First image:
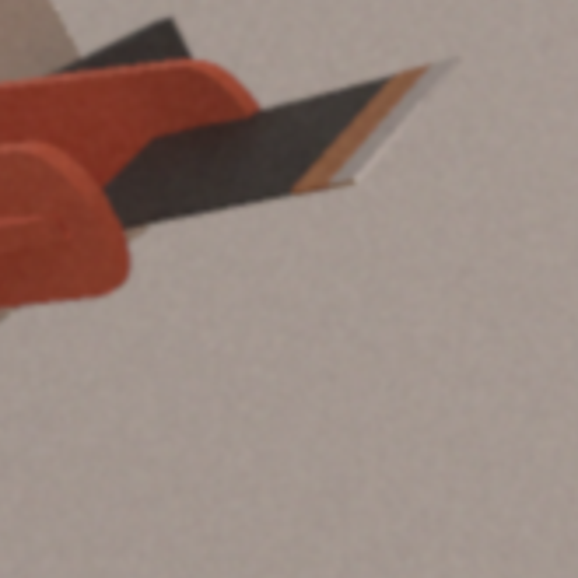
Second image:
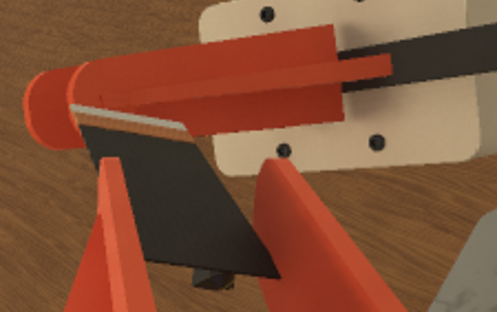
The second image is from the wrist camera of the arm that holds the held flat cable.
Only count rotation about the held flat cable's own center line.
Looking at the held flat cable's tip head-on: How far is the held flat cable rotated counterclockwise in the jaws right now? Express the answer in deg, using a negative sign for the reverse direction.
+12.1
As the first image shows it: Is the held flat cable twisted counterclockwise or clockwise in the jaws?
counterclockwise
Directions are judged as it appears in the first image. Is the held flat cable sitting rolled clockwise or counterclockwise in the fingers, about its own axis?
counterclockwise
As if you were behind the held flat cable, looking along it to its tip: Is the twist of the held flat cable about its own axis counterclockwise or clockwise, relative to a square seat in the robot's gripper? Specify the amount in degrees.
clockwise, 12.1°
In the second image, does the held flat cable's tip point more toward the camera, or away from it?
away
